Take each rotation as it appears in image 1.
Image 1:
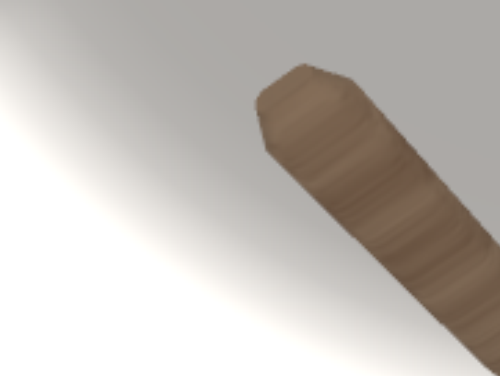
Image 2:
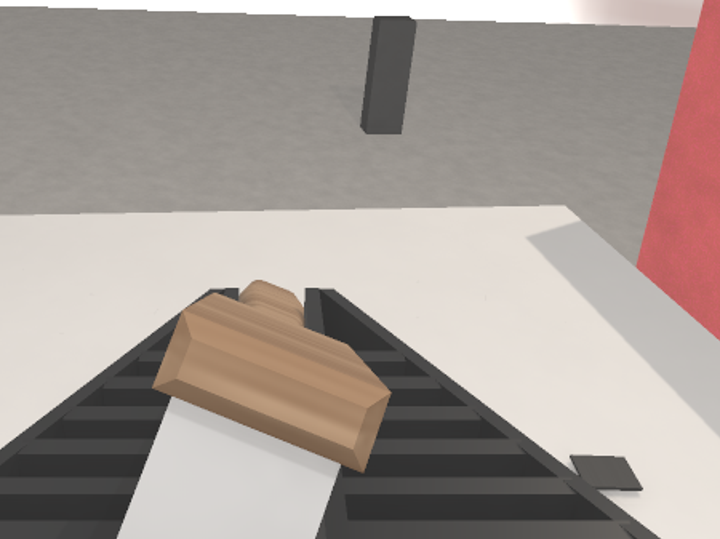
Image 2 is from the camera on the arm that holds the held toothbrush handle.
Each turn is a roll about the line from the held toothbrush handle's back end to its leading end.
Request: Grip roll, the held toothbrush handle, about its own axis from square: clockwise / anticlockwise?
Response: anticlockwise
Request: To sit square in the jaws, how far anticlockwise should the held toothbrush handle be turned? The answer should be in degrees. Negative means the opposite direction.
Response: -21
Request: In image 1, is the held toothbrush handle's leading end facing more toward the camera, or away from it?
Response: toward
